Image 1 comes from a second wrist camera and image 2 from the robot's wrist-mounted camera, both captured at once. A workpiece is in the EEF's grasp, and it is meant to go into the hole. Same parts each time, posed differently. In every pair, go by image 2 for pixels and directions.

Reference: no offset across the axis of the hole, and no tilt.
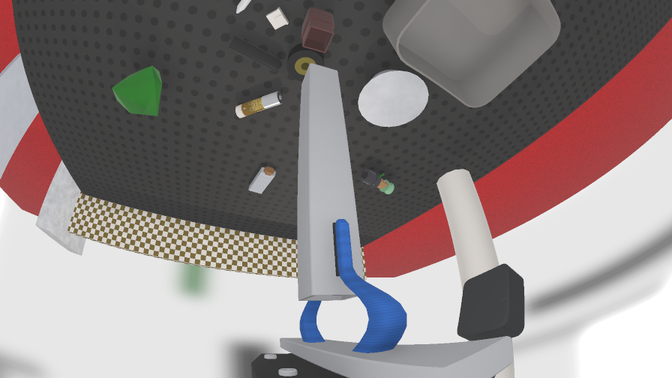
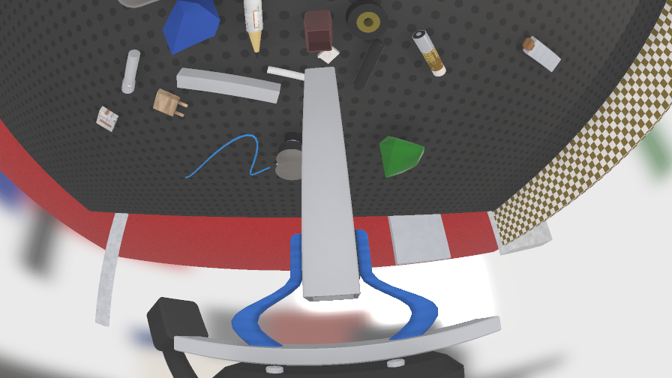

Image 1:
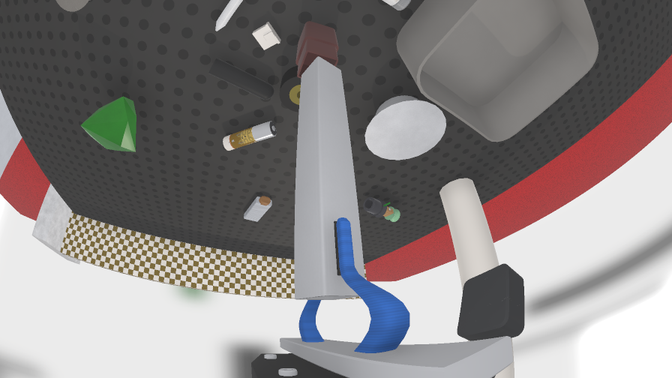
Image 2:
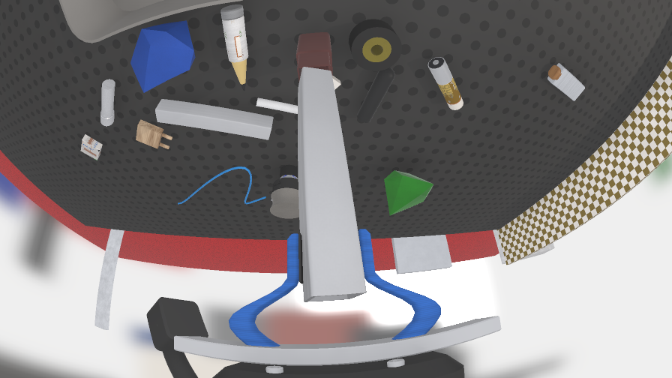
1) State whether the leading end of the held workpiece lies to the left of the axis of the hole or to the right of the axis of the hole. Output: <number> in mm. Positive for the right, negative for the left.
-0.4
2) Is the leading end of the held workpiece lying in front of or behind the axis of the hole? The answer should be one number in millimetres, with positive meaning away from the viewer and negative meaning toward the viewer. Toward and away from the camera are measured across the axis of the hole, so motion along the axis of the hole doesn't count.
-2.6
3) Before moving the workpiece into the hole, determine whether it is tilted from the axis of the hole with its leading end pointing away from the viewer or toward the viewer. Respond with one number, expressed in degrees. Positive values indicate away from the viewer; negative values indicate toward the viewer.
0
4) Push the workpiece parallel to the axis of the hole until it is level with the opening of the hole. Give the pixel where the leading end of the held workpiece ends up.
(314,76)
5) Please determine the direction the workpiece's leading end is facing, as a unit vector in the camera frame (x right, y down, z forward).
[-0.10, -0.85, 0.51]

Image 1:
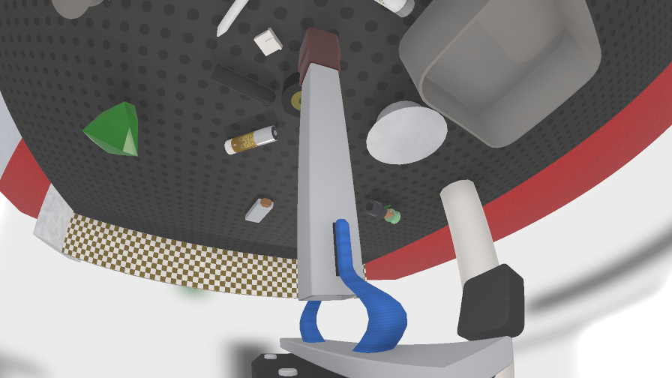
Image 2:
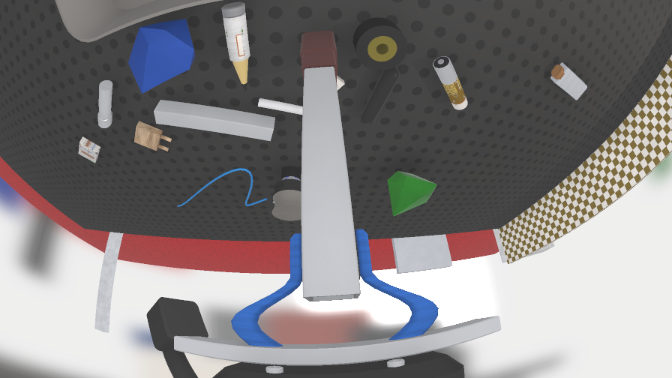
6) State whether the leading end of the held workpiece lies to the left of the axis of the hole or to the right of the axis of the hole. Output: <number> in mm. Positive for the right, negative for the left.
0.0
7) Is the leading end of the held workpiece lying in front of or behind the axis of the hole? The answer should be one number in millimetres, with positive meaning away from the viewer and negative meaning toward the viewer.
-0.2
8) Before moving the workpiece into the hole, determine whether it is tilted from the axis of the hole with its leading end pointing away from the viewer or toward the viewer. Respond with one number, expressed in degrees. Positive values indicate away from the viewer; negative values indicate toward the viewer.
0
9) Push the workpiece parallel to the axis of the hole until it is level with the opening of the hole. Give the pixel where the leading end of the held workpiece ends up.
(320,78)
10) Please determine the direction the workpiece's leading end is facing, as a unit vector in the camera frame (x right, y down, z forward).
[-0.07, -0.86, 0.51]
